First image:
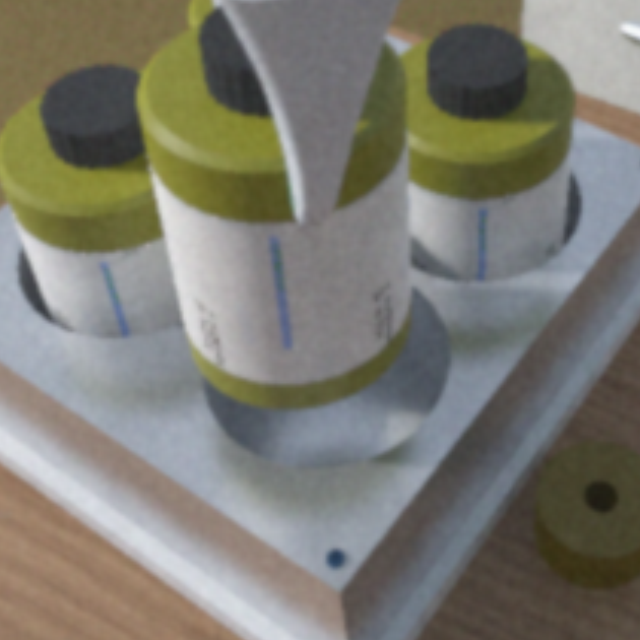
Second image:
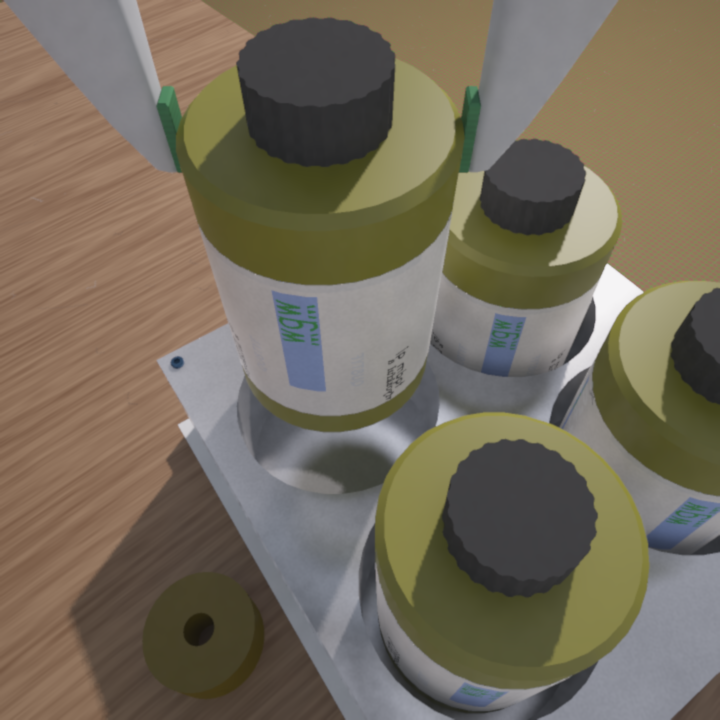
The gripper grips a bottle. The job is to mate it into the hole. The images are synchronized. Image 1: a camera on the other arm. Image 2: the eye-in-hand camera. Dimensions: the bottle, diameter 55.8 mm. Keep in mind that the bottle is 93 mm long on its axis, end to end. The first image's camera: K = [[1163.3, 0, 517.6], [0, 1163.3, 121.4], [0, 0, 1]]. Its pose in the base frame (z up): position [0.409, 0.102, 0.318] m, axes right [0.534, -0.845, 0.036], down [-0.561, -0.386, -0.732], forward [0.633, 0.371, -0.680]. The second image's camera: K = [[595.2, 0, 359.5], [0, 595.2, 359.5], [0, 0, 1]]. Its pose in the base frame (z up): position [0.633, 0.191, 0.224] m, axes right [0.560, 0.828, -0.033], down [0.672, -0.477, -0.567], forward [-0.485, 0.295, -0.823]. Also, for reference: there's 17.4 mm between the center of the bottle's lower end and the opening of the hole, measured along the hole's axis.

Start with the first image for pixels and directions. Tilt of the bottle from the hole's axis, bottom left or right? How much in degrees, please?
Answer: 1° left
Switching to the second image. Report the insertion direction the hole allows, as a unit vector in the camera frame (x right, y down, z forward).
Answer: [0.03, 0.57, 0.82]
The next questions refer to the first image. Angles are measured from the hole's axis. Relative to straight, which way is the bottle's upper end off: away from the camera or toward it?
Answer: Its upper end is off away from the camera.
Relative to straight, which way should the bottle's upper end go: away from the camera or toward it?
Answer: Its upper end should go toward the camera.
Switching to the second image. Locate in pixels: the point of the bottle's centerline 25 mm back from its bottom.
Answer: [331, 301]
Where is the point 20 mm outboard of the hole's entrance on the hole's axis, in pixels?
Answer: [333, 363]
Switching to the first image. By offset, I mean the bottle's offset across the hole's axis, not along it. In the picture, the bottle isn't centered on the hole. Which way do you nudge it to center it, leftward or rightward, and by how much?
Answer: Rightward, 5 mm
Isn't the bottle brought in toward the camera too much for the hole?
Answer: Yes
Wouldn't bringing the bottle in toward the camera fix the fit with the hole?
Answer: No
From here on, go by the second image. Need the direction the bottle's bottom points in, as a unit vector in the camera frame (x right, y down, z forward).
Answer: [0.00, 0.55, 0.84]
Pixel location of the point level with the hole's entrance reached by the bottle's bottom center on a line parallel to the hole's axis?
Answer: [338, 383]
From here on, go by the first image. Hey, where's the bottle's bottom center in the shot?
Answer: [302, 323]
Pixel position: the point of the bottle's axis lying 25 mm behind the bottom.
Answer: [294, 256]
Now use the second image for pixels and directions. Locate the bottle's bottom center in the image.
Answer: [334, 353]
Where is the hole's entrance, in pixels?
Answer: [337, 397]
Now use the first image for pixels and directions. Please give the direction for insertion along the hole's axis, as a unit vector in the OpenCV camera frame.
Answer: [-0.04, 0.73, 0.68]
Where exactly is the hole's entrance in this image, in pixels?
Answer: [328, 357]
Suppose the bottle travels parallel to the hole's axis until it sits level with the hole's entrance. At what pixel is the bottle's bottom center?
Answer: [307, 363]
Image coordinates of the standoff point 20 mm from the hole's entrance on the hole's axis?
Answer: [322, 311]
